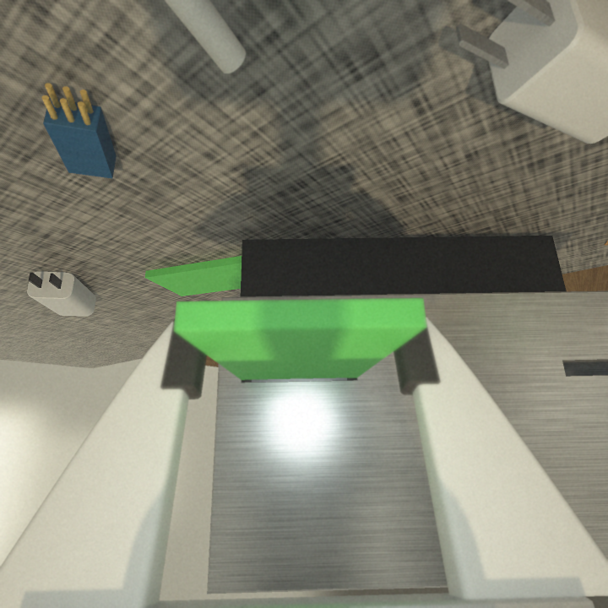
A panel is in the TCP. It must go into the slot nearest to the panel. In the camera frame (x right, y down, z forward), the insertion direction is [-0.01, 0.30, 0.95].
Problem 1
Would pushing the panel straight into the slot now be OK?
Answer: Yes. It's lined up and straight, so push it straight in.

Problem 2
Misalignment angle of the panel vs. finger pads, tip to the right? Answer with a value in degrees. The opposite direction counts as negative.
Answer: -1

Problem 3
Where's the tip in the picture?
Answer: (299, 371)

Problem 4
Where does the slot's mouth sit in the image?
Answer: (299, 373)

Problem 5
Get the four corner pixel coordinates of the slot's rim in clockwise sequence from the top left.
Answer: (241, 366), (356, 363), (357, 380), (241, 382)

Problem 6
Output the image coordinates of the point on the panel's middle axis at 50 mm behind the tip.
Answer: (300, 347)

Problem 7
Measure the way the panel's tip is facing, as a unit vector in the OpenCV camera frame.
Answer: [-0.02, 0.30, 0.95]

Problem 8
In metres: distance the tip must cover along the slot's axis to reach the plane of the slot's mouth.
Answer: Can't tell exactly when looking along the axis: probably 0.0000 to 0.0140 m. A look from the side would settle it.

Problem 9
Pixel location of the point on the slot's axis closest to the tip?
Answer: (299, 371)

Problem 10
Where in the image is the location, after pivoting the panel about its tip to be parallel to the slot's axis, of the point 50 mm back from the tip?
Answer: (298, 347)

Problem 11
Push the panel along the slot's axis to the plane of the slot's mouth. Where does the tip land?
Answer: (299, 372)
